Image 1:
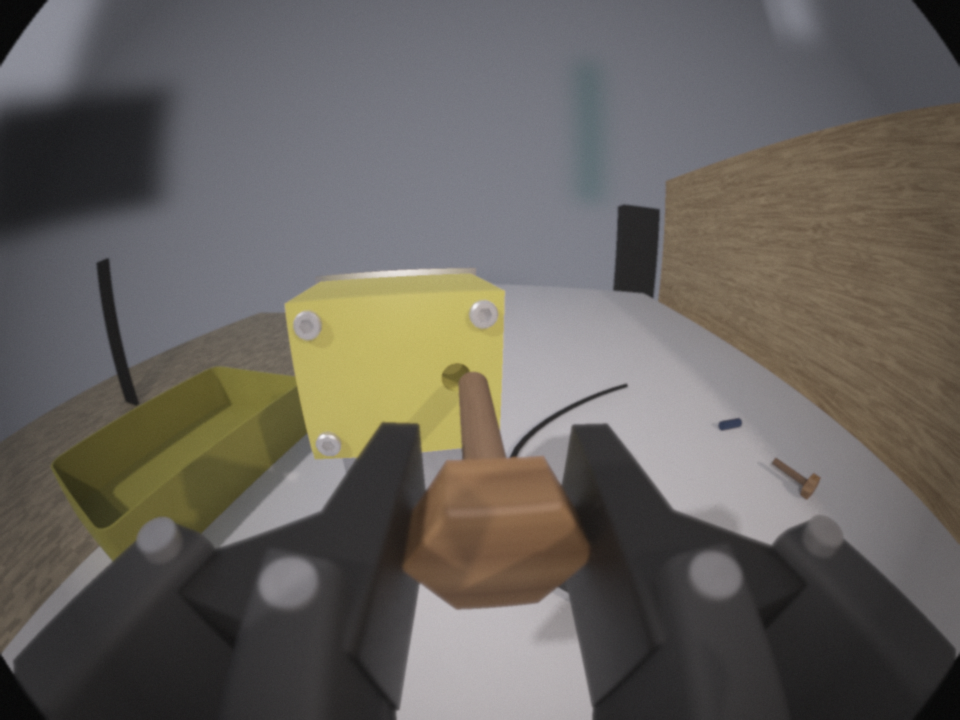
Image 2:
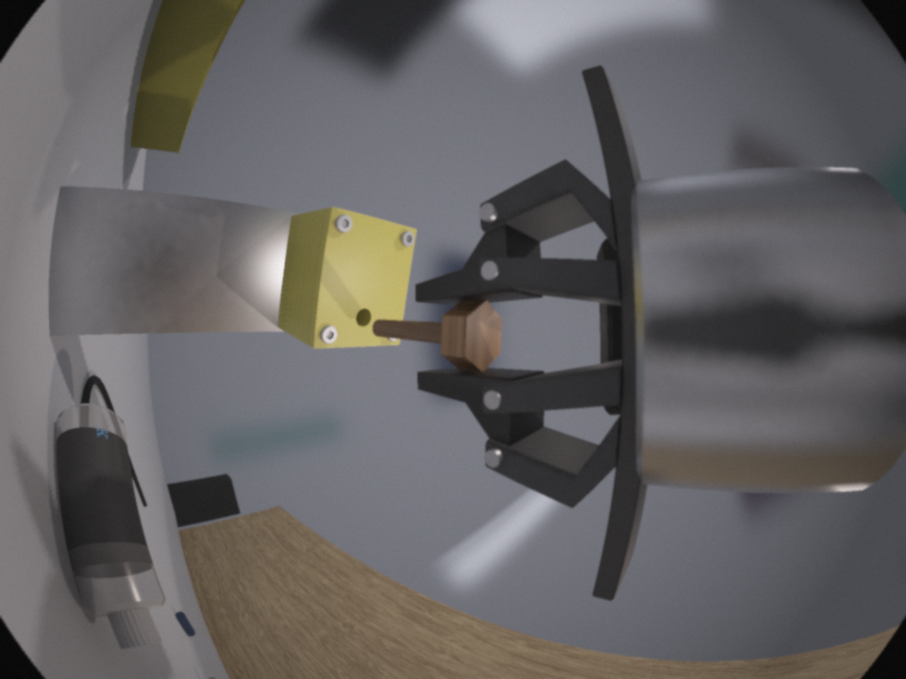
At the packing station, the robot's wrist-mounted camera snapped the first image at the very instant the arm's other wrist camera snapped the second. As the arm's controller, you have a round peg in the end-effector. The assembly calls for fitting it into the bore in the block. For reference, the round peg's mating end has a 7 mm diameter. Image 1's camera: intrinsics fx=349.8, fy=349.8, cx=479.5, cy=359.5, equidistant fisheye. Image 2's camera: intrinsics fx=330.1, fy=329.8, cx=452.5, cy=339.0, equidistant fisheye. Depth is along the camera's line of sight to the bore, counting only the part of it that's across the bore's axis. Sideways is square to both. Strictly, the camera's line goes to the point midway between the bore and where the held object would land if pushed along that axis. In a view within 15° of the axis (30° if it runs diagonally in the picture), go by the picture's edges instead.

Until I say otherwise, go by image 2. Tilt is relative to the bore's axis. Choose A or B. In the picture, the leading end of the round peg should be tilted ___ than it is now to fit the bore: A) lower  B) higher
B
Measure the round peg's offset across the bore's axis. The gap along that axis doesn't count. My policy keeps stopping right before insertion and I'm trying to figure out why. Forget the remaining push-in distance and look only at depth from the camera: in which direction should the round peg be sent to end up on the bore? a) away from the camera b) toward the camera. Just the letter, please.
b
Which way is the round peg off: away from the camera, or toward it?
away
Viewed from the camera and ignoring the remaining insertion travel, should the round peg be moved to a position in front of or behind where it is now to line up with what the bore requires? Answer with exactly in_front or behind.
in_front
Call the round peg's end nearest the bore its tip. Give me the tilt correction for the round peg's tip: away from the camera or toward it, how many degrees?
Toward the camera, 2°
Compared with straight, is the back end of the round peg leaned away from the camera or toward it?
Toward the camera
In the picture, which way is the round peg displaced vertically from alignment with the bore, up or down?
Down
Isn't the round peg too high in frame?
No
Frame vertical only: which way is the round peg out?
Toward the bottom
